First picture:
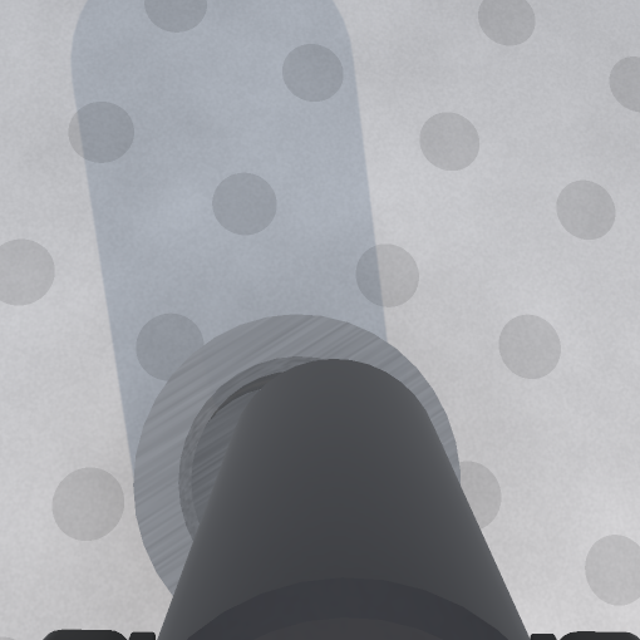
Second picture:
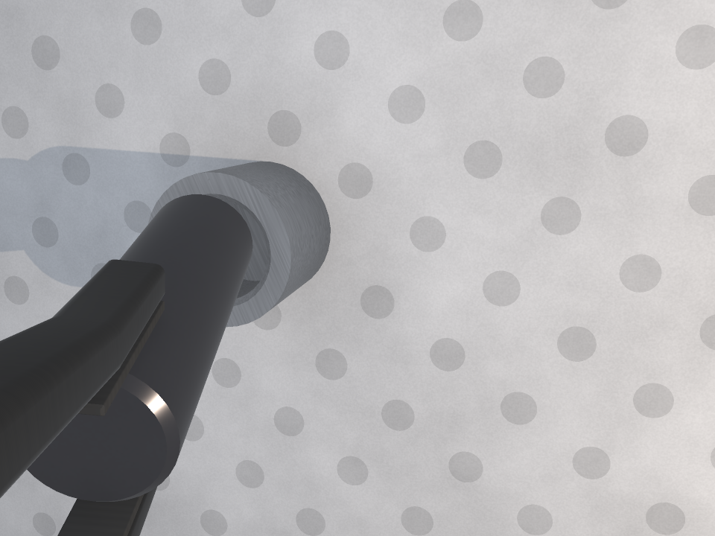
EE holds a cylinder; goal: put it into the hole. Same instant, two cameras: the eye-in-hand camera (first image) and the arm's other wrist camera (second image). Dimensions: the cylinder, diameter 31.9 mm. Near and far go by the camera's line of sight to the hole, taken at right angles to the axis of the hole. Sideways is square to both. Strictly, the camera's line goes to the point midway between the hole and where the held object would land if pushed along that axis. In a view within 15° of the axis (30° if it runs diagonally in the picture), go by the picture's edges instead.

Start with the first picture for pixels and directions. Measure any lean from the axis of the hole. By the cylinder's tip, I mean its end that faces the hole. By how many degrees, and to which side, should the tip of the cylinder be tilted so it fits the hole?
8° to the left
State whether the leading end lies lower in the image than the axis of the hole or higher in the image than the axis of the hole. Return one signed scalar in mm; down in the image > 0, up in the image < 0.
-2
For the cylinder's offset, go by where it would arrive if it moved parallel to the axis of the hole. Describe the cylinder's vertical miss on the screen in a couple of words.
Too far up
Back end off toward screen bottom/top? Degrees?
Toward screen bottom, 16°
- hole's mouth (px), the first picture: (300, 477)
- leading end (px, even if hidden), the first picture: (334, 462)
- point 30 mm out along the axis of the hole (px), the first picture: (329, 471)
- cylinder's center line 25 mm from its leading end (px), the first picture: (336, 510)
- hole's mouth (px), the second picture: (216, 251)
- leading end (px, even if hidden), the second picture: (202, 240)
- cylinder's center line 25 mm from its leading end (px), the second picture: (183, 274)
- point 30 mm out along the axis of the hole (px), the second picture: (167, 274)
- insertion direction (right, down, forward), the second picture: [0.26, -0.23, 0.94]
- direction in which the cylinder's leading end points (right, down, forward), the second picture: [0.00, -0.41, 0.91]
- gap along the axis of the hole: 6 mm
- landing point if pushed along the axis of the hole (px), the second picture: (211, 237)
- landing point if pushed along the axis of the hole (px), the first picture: (328, 463)
